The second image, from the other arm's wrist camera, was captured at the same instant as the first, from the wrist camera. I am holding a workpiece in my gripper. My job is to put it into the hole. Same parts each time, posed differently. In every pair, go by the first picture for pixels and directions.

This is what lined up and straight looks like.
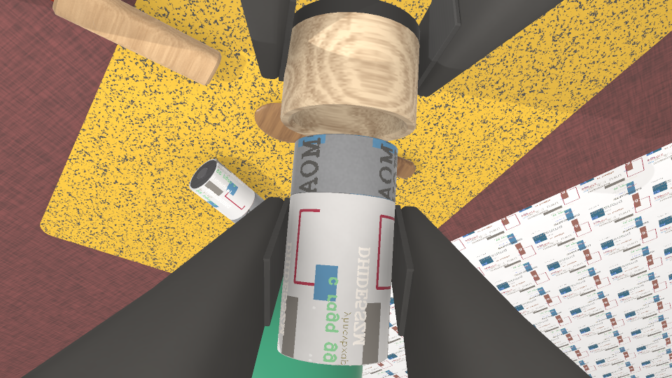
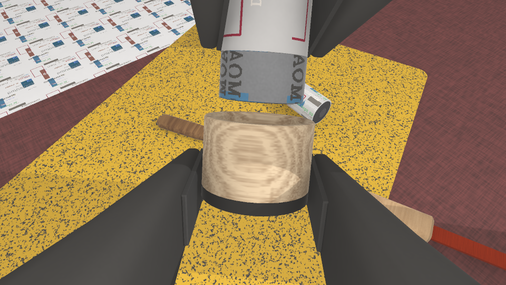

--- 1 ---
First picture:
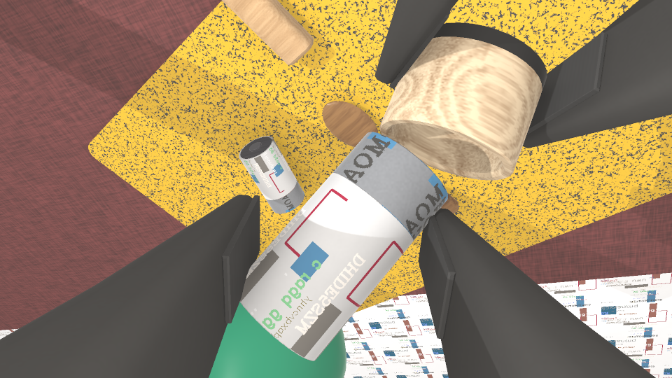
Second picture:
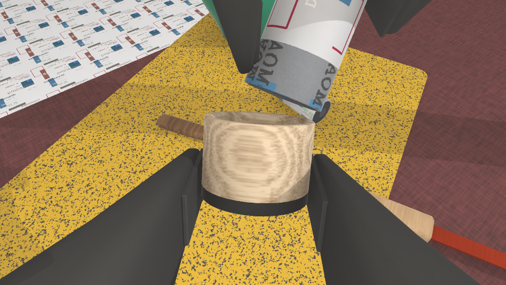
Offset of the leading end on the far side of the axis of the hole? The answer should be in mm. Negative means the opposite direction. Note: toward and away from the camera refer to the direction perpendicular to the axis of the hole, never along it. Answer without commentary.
0.8
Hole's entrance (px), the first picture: (443, 152)
